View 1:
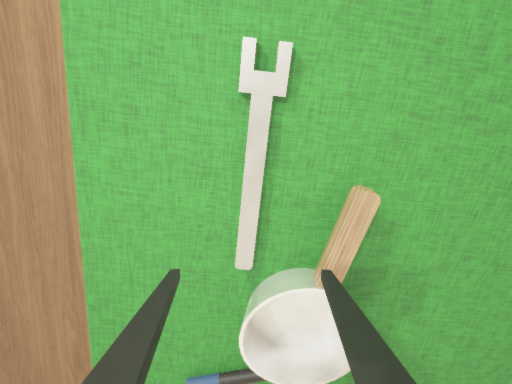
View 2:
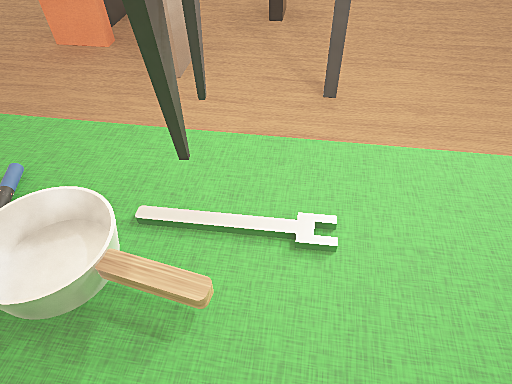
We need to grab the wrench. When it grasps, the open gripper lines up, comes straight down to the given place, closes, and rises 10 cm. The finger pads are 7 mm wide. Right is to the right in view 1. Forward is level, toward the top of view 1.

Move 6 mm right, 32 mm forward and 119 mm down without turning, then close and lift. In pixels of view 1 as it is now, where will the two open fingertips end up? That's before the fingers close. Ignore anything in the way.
(212, 160) and (302, 161)

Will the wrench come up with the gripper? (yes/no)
yes

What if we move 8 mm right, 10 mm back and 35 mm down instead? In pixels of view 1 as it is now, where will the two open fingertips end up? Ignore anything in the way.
(204, 253) and (320, 253)

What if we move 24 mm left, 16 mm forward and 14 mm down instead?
(141, 235) and (277, 236)

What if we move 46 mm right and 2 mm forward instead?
(263, 269) and (403, 270)

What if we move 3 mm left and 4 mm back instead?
(175, 278) and (315, 278)

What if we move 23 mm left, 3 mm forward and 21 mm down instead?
(149, 249) and (277, 249)

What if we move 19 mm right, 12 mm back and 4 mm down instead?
(216, 285) and (350, 286)

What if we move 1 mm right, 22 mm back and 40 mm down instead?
(196, 264) and (308, 264)

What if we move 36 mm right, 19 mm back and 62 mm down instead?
(246, 244) and (348, 244)
